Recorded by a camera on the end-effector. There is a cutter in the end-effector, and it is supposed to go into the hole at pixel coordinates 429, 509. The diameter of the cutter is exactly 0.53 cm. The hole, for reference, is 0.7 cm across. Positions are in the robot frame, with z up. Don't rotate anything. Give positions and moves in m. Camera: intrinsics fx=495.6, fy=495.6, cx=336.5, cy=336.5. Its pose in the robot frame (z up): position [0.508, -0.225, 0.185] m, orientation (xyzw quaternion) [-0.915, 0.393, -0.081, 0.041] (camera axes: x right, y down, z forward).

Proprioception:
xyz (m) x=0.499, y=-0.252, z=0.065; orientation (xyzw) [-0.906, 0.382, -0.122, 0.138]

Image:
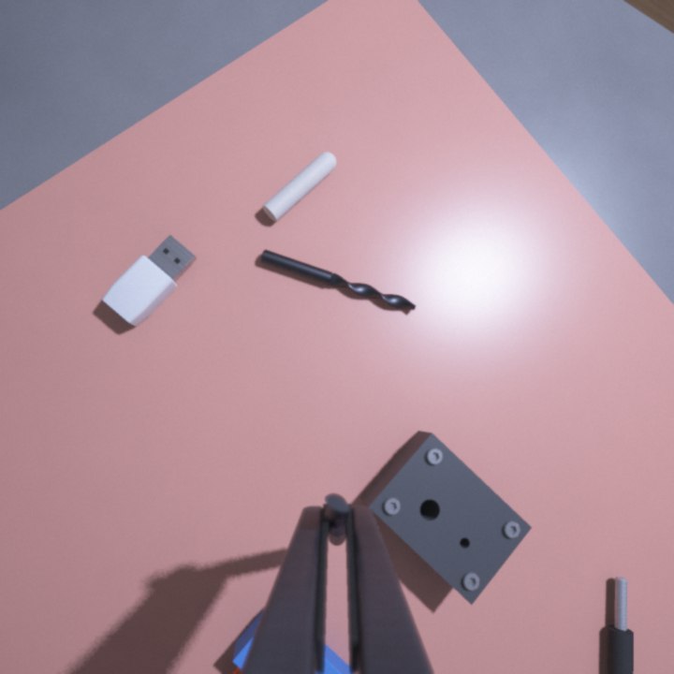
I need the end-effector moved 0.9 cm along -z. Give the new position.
x=0.499, y=-0.252, z=0.056

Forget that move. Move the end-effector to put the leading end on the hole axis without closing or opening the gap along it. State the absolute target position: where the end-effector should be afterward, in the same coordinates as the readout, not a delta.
x=0.525, y=-0.273, z=0.065
